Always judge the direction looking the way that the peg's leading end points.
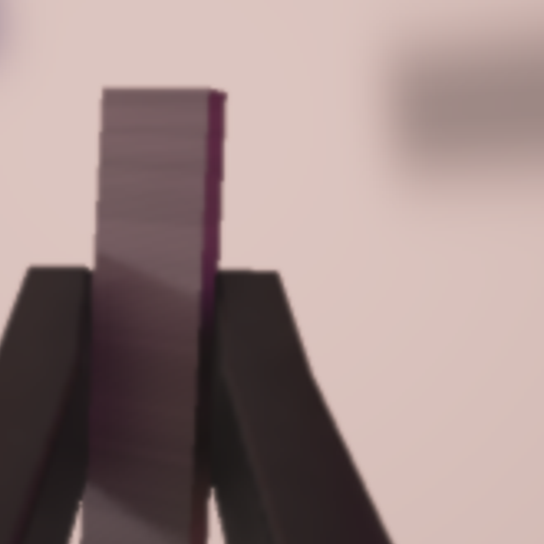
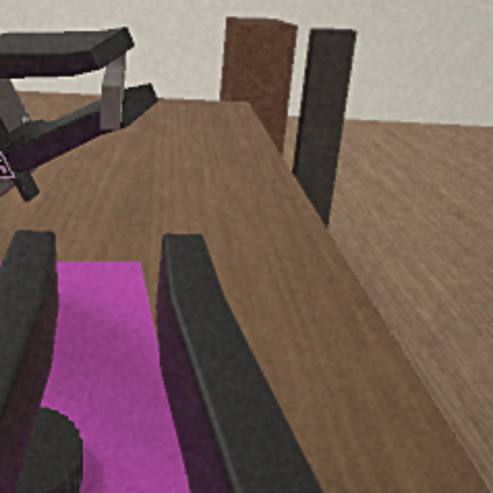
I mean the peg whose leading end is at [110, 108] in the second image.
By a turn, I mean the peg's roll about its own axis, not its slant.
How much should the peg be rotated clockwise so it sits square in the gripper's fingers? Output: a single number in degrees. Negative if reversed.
25

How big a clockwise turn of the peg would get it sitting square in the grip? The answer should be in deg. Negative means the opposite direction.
25
